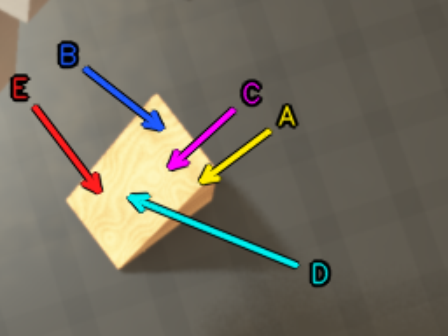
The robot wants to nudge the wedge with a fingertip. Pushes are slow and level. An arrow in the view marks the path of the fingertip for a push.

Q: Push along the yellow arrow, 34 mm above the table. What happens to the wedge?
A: It slides, and turns clockwise by about 15° (seen from above).

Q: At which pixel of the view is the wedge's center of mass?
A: [151, 181]

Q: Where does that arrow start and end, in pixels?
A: From [268, 131] to [202, 181]
